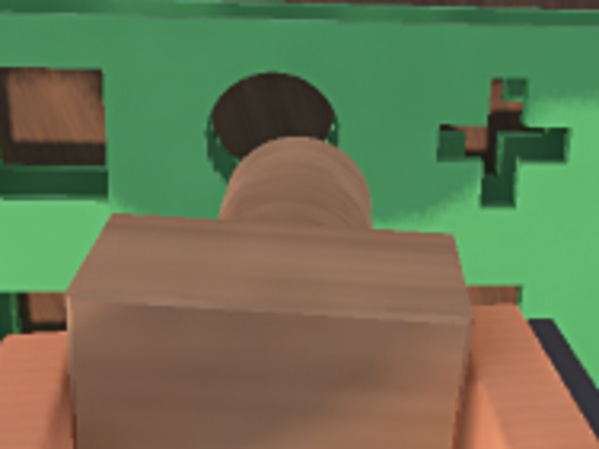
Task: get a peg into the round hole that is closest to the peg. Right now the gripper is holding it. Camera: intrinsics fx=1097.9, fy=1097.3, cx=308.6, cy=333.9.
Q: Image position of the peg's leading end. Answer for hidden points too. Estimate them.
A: [298, 203]

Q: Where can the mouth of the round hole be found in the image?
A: [273, 140]

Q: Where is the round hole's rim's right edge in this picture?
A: [340, 139]

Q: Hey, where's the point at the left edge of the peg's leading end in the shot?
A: [240, 202]

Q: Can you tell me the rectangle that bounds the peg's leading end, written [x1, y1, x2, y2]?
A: [241, 146, 357, 257]

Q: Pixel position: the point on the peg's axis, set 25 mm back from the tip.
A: [290, 268]

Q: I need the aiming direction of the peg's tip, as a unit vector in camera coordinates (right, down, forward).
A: [0.03, -0.43, 0.90]

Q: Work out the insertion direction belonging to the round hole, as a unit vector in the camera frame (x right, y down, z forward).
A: [-0.03, -0.42, 0.91]

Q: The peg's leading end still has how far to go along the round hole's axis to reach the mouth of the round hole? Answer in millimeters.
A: Can't tell exactly when looking along the axis: roughly 33 to 54 mm. A side view would help.

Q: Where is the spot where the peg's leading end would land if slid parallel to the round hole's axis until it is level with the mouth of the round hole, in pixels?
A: [293, 131]

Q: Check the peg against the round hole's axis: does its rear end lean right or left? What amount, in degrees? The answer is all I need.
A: 4 deg left

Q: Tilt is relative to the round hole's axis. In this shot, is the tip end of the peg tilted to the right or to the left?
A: It's tilted to the right.

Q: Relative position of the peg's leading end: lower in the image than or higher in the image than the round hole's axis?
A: higher

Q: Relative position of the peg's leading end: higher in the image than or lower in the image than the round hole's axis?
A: higher

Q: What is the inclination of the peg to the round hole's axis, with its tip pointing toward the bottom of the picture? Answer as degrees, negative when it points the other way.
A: -1
